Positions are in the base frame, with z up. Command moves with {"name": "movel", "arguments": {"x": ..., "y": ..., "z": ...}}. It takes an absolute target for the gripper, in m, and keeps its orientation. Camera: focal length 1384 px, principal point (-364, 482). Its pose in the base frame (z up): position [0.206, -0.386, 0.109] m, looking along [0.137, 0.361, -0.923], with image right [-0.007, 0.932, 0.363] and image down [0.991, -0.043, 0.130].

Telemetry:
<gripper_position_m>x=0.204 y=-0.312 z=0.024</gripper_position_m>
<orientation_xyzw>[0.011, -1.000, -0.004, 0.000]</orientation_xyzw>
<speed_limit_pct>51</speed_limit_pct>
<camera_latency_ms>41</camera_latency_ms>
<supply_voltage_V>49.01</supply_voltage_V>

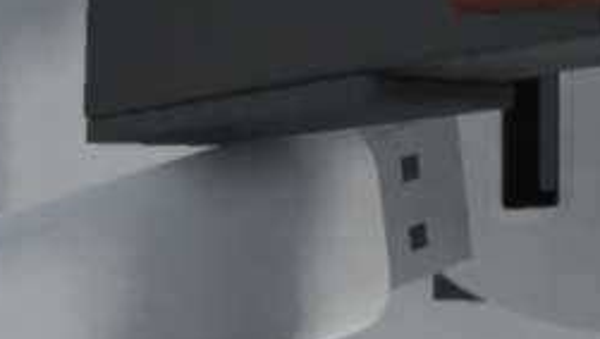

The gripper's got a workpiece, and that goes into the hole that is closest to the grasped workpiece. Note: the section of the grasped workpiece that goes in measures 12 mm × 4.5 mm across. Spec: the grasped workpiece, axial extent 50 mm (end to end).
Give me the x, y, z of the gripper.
x=0.204 y=-0.312 z=0.024
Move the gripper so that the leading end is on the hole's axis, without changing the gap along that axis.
{"name": "movel", "arguments": {"x": 0.201, "y": -0.312, "z": 0.024}}
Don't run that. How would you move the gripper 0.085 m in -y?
{"name": "movel", "arguments": {"x": 0.204, "y": -0.397, "z": 0.024}}
